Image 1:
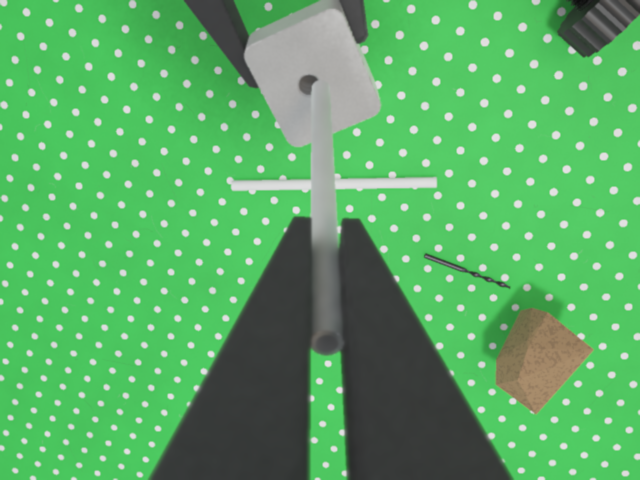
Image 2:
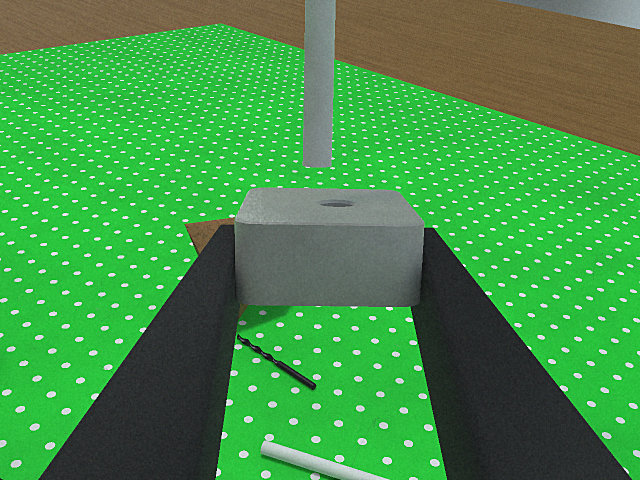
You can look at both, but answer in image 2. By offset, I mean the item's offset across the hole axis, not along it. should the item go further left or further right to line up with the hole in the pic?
further right

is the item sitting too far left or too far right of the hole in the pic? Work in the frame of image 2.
too far left
